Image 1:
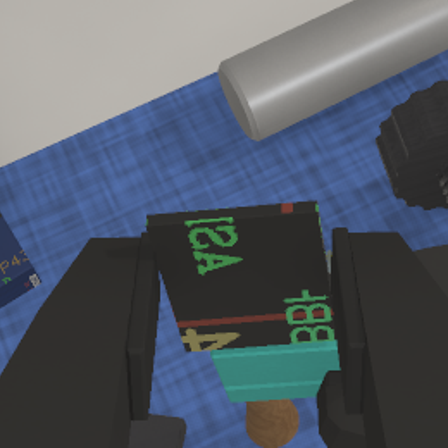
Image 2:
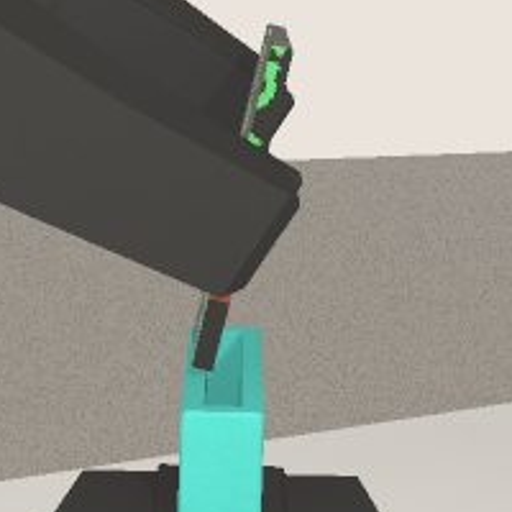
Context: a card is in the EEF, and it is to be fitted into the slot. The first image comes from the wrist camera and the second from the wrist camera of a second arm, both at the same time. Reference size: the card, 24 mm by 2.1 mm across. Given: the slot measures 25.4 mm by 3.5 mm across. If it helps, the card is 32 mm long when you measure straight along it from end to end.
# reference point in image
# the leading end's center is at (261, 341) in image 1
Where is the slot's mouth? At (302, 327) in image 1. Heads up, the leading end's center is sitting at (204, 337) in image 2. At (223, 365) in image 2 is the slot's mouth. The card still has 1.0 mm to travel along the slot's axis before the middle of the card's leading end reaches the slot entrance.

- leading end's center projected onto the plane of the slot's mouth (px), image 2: (203, 346)

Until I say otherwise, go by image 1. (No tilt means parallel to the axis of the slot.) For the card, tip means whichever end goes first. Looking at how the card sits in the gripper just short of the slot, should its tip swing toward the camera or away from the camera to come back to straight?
Its tip should swing 12° away from the camera.

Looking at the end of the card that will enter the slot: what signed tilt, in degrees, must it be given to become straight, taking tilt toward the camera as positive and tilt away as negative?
-12°
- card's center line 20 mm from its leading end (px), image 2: (250, 150)
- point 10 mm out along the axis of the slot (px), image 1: (297, 303)
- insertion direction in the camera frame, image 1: [0.09, 0.58, 0.81]
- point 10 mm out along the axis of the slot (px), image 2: (226, 267)
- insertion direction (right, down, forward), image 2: [-0.04, 0.98, 0.19]

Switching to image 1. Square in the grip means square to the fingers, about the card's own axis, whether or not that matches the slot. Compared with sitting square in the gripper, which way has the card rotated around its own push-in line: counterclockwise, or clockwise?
It has rotated clockwise, by 2 degrees.

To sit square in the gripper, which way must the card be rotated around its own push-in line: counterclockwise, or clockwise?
It must be rotated counterclockwise, by 2 degrees.
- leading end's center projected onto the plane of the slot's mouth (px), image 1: (262, 343)

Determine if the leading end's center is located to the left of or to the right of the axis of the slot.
left

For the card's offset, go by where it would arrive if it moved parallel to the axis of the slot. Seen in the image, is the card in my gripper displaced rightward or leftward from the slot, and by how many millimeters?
Leftward, 6.8 mm

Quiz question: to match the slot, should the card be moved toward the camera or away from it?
Away from it

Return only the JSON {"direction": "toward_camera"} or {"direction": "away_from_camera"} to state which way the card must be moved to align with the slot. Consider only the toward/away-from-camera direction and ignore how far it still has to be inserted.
{"direction": "away_from_camera"}

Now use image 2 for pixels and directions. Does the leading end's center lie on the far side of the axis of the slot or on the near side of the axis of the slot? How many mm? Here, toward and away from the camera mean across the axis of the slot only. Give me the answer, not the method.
6.5 mm to the far side

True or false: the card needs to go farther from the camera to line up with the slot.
False

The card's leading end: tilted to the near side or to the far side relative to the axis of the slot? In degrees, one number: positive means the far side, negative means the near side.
-1

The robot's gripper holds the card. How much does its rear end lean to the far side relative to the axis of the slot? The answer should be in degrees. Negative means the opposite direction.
+1

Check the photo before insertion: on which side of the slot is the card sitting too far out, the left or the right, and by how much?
The left, 2.1 mm

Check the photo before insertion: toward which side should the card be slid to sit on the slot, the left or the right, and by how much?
The right, 2.1 mm
